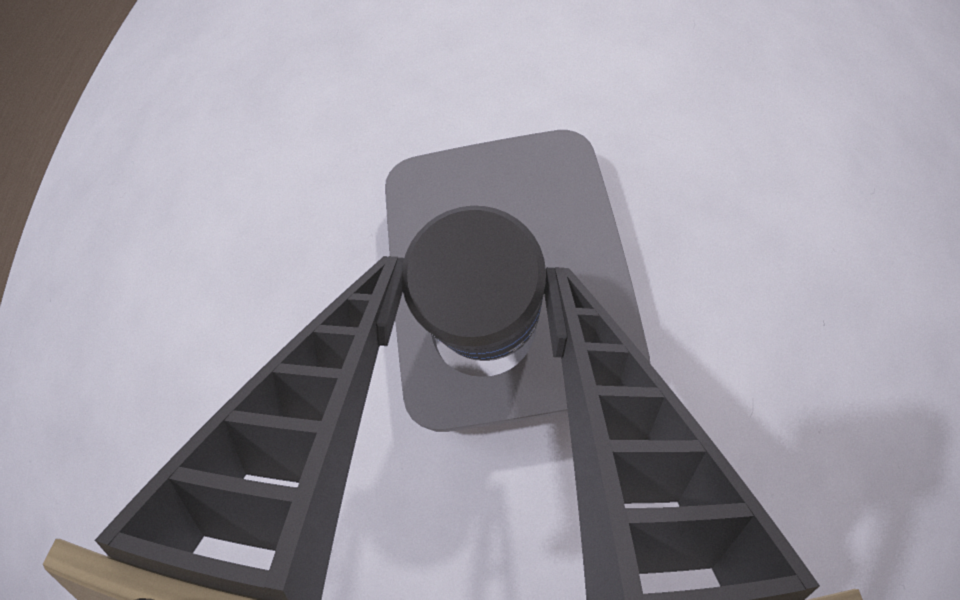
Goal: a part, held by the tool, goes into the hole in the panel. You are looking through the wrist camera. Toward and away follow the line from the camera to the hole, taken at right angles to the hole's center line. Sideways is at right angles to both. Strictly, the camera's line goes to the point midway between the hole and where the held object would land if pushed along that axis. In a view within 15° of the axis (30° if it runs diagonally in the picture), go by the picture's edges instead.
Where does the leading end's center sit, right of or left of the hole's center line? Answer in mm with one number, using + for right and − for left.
+2.9

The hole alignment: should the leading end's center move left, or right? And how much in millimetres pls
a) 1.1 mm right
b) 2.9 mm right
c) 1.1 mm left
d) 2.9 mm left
d

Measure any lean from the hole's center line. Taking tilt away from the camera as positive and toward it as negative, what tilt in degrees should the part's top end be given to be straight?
+8°

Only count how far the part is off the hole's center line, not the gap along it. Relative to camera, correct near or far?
Near

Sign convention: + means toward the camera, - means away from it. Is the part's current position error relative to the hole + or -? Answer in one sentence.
The error is -.
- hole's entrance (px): (483, 323)
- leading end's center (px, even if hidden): (485, 307)
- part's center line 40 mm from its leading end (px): (474, 277)
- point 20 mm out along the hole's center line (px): (475, 306)
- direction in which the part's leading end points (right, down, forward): [0.08, 0.18, 0.98]
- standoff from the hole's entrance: 13.5 mm
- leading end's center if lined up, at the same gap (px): (478, 312)
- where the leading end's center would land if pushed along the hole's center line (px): (490, 319)
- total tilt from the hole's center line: 8°
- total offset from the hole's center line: 3.0 mm
